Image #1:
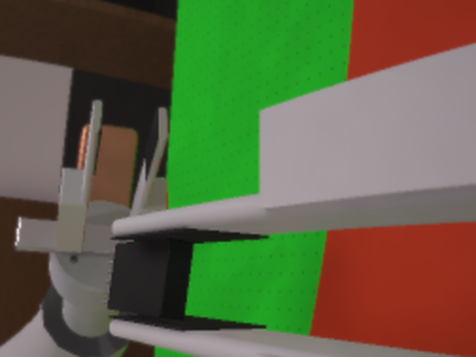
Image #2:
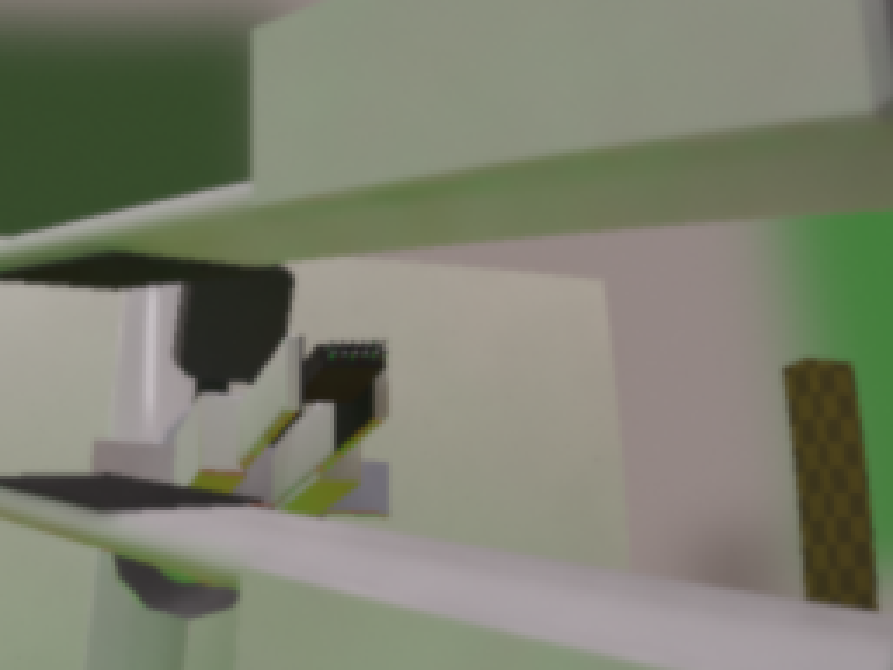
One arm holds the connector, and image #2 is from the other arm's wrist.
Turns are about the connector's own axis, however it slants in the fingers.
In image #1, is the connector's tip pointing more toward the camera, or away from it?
Away
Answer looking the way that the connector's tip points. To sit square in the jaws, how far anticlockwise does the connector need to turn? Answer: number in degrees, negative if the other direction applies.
7
